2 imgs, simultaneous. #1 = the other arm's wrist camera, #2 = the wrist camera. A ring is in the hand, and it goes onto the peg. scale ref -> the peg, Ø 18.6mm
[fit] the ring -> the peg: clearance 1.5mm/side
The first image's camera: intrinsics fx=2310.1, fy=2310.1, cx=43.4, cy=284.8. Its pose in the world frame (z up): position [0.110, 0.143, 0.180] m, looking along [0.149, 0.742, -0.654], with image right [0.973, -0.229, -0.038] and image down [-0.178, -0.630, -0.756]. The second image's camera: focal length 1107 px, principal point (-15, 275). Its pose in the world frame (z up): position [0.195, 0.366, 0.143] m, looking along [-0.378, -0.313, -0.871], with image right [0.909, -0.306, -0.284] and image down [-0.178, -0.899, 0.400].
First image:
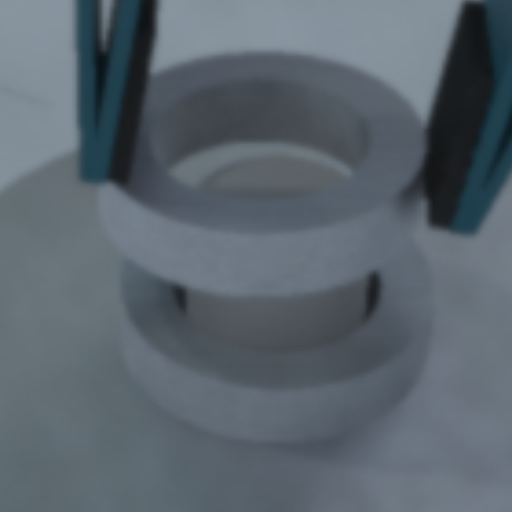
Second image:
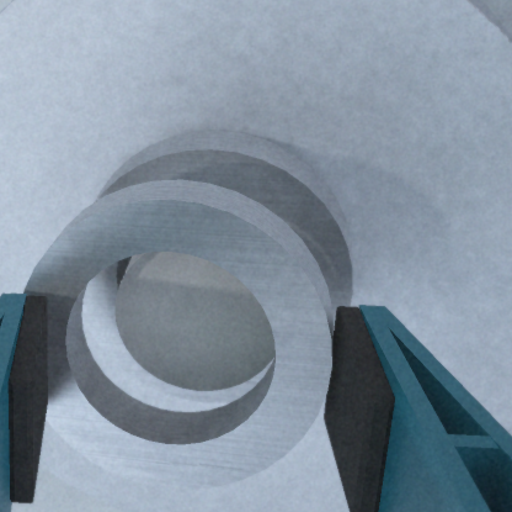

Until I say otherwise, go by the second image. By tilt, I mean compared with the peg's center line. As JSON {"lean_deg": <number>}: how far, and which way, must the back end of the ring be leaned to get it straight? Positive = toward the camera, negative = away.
{"lean_deg": -3.4}
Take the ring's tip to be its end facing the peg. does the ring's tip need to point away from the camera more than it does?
no
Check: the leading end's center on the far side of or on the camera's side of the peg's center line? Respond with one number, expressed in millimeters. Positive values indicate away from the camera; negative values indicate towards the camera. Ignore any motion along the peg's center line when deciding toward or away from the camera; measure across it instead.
0.6
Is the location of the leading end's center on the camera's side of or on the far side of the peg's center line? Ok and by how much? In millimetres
0.6 mm to the far side
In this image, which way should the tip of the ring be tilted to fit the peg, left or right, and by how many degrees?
Left, 1.6 degrees
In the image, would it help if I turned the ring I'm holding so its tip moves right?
No
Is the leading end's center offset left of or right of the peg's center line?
Left
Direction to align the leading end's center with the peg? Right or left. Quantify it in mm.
1.9 mm right
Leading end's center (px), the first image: (259, 201)
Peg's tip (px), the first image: (279, 211)
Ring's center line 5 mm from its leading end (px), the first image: (260, 160)
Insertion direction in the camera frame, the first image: [0.04, 0.76, 0.65]
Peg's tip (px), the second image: (198, 316)
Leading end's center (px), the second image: (178, 322)
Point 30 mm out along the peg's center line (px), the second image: (158, 467)
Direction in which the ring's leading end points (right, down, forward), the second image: [0.30, -0.34, 0.89]
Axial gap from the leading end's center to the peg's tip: 1.5 mm
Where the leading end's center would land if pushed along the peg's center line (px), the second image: (180, 316)
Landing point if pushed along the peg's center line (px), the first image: (259, 213)
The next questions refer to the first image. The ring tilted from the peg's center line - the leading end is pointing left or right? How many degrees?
1.0° right
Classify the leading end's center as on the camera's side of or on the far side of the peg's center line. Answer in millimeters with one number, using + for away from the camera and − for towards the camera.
-0.3
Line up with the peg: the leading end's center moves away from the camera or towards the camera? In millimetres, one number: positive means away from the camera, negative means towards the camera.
0.3
